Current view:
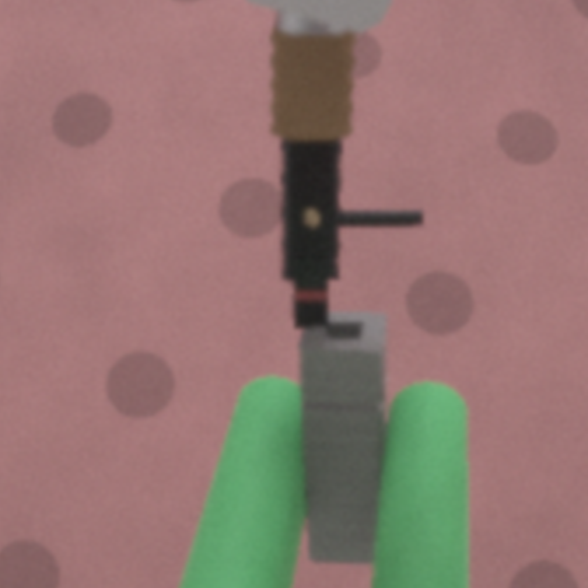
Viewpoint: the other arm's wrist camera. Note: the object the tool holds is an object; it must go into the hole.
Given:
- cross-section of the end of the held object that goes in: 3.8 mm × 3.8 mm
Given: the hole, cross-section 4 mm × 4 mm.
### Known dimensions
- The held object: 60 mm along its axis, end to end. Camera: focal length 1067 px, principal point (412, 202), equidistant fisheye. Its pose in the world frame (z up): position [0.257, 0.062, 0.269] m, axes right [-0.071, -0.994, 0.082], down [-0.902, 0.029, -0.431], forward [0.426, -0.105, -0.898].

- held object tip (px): (310, 320)
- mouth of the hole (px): (343, 330)
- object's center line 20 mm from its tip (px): (311, 147)
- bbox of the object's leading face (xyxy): [292, 311, 328, 328]
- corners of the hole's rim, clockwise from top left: (327, 321), (363, 322), (360, 339), (323, 338)
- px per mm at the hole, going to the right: 9.3
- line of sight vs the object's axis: 61.5°
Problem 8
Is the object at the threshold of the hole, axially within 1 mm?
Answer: yes
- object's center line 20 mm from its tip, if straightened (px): (305, 145)
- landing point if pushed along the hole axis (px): (310, 322)
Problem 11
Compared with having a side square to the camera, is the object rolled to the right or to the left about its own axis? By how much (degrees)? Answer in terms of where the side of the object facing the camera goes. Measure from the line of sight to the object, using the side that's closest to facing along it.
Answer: Can't tell exactly from this view: probably between 17.0° left and 31.0° right. A closer look or another angle would help.
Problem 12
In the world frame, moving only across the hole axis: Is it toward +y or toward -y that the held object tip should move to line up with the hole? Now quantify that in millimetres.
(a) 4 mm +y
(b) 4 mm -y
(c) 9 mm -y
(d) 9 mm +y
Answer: b
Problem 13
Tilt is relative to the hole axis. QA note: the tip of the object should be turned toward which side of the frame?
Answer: Right
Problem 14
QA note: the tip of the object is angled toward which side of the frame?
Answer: Left
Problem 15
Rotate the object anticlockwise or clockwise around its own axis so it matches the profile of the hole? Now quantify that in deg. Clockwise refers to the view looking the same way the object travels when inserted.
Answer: Hard to tell from this view: probably between 37.0° clockwise and 10.0° anticlockwise. A closer look or another angle would help.
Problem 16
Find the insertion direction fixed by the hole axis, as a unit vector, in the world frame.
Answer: [-0.69, 0.00, -0.73]
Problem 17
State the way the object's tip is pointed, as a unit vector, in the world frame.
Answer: [-0.67, 0.03, -0.74]
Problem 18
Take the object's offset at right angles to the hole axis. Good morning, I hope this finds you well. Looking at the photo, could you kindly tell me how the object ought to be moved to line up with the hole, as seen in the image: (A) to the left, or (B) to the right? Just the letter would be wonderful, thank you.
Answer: B
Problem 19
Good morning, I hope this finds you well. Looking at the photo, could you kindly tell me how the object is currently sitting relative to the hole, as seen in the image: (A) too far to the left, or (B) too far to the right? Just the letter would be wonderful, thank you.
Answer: A
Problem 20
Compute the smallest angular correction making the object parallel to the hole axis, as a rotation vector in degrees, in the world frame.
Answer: [-1, 1, 1]
